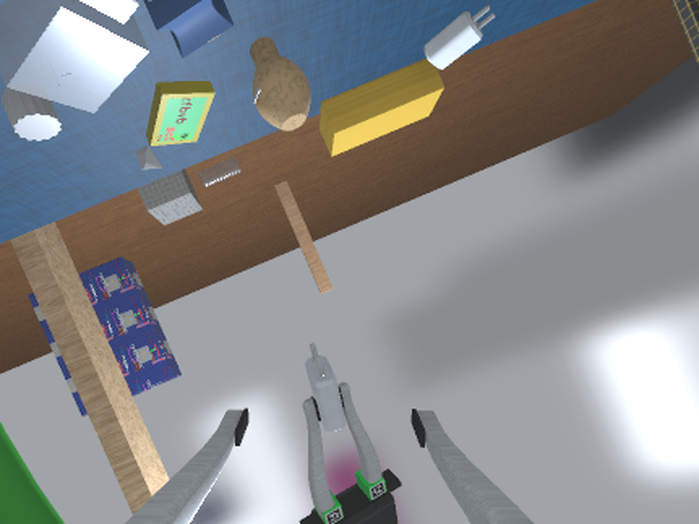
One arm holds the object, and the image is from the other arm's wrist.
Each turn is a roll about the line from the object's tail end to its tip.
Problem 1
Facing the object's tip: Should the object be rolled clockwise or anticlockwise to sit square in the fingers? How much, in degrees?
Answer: anticlockwise, 14°

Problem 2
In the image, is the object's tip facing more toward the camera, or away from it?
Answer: toward
